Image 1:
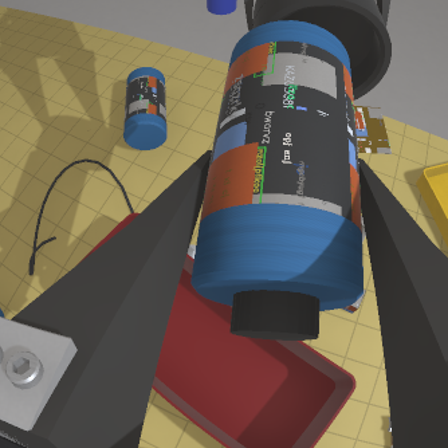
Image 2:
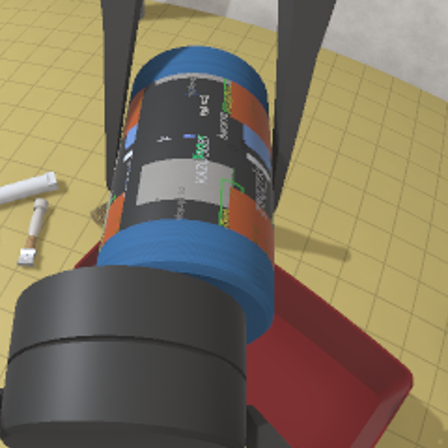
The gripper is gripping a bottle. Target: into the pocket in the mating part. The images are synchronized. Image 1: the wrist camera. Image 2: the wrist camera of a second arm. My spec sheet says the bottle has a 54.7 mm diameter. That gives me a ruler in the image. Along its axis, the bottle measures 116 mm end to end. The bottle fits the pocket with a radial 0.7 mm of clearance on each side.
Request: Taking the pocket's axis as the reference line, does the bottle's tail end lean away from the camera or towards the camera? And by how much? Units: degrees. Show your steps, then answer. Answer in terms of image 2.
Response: Leading end at (181, 318)
50 mm back along its center line: (192, 191)
If it were straight, that would be at (183, 185)
The difference has a component of 5.2 px away from the camera
At about 1.79 px/mm, that's 5.2 / 1.79 = 2.9 mm
Its tail end leans asin(2.9 / 50) = 3° that way, so its leading end points towards the camera
So: away, 3°
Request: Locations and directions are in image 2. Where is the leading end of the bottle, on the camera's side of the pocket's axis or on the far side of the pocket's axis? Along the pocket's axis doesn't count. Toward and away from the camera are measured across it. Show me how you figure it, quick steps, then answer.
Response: Image 2: leading end at (181, 318), pocket at (130, 322)
Image 1: leading end at (290, 65), pocket at (322, 59)
Let g be the gap along the axis, d the offset away from image 2's camera, and s the offset to the right in image 2
s ≈ 14.8 mm
In image 2 it looks 2.3 mm out along the axis: 0.92 g - 0.4 d + 0.02 s = 2.3
In image 1 it looks 0.5 mm out along the axis: 0.64 g + 0.74 d - 0.2 s = 0.5
Solving: g = 3.1 mm, d = 2.0 mm
So: far side
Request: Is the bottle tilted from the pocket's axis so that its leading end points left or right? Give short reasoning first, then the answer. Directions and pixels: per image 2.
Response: Leading end at (181, 318)
50 mm back along its center line: (192, 191)
If it were straight, that would be at (183, 185)
The difference has a component of 9.7 px right
At about 2.95 px/mm, that's 9.7 / 2.95 = 3.3 mm
Its tail end leans asin(3.3 / 50) = 4° that way, so its leading end points left
So: left
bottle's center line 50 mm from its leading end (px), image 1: (285, 156)
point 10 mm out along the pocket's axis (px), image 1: (324, 73)
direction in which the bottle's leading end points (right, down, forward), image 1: [0.06, -0.85, 0.53]
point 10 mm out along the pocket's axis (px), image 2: (132, 291)
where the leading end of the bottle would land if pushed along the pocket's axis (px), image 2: (180, 327)
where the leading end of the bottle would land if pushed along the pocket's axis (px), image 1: (289, 61)
